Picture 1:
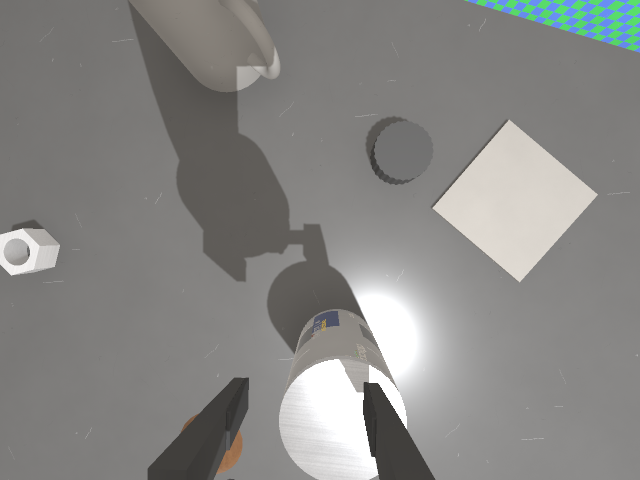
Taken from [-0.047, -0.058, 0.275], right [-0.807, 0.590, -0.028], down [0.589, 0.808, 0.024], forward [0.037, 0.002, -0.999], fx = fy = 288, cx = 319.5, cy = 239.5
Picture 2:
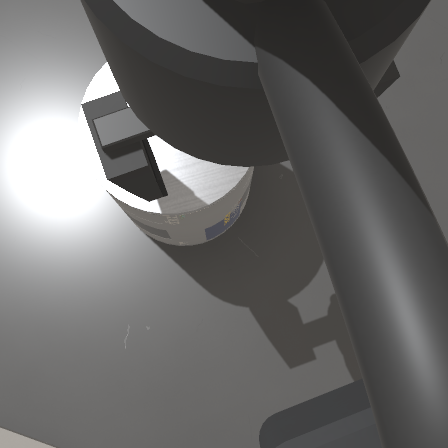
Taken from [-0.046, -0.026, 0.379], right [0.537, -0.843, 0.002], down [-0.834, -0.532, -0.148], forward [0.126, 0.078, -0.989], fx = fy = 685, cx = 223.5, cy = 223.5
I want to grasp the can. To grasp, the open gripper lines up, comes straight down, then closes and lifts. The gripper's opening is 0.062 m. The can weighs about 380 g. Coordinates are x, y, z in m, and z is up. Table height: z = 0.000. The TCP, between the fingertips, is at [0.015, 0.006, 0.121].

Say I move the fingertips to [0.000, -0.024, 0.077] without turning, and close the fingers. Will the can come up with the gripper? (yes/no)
no

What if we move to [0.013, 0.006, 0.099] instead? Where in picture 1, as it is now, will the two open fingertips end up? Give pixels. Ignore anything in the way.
[260, 371] and [360, 375]

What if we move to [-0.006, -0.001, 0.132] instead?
[268, 370] and [392, 374]
